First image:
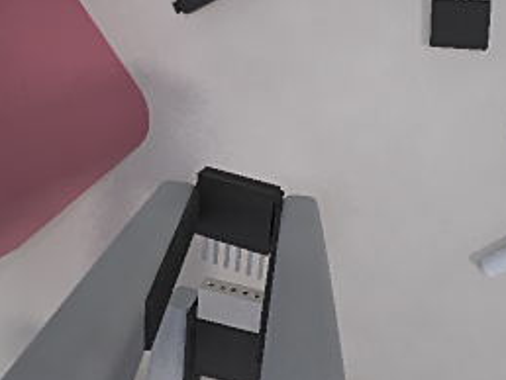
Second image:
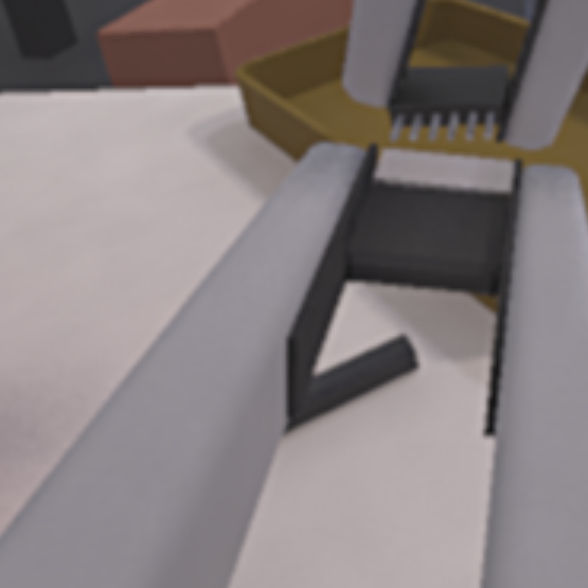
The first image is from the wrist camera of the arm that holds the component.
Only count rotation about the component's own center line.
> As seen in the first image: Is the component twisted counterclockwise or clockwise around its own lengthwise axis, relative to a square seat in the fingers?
Clockwise
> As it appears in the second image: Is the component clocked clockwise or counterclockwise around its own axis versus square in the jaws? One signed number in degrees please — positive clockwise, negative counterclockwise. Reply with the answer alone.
-19
